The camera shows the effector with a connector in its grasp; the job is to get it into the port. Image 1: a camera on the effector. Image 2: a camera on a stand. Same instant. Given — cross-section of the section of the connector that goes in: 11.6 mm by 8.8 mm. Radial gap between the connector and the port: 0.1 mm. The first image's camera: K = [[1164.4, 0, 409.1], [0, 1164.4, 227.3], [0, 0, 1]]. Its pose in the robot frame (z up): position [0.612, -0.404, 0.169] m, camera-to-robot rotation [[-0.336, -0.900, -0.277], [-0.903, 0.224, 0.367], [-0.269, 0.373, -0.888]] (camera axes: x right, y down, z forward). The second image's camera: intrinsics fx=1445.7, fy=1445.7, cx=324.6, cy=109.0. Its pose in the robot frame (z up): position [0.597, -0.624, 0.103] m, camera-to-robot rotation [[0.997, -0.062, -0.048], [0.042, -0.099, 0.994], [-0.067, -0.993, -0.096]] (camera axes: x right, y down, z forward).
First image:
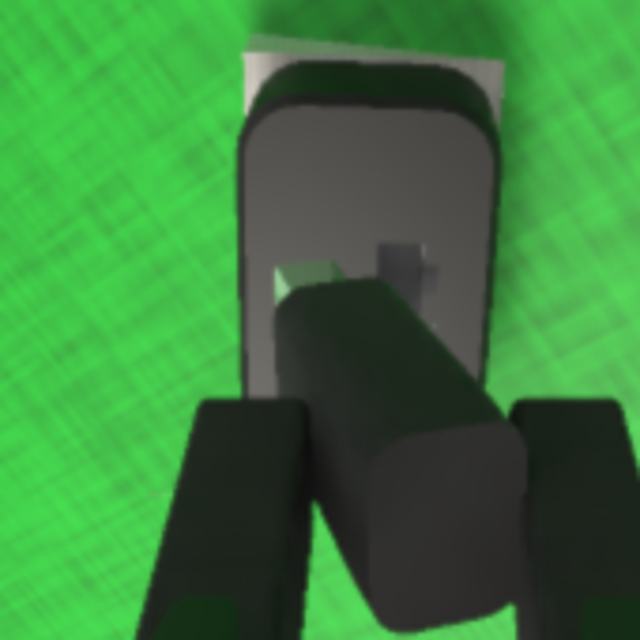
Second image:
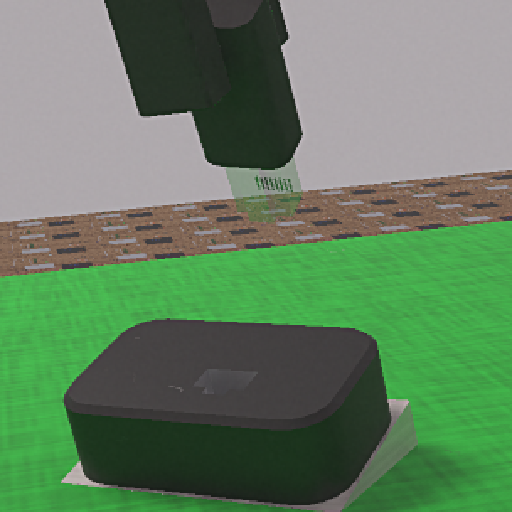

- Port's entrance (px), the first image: (399, 280)
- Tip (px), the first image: (304, 309)
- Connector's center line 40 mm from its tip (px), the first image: (414, 476)
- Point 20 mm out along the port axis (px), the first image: (399, 348)
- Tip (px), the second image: (270, 203)
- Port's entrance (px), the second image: (225, 379)
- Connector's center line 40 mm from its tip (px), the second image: (225, 43)
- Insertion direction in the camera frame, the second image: [0.18, 0.92, 0.34]
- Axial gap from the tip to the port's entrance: 34.2 mm
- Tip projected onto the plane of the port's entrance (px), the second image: (302, 353)
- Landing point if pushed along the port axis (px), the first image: (324, 197)
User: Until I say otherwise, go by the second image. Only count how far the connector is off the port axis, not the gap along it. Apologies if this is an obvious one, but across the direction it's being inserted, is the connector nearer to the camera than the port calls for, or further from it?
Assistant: further
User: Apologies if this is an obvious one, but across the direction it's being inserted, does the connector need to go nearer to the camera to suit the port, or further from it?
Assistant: nearer
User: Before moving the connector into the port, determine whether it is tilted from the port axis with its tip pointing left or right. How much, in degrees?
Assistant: Right, 3 degrees
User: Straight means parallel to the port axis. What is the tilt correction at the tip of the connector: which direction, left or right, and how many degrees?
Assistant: Left, 3°
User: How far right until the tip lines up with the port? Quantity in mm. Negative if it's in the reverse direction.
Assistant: -16.5
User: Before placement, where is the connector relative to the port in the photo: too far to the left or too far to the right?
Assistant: It's too far to the right.
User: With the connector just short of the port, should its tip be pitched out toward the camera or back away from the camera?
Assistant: Out toward the camera
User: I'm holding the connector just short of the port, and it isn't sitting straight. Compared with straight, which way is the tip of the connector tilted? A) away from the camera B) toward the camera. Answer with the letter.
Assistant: A
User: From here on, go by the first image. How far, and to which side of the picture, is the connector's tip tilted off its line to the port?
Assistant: 17° to the left
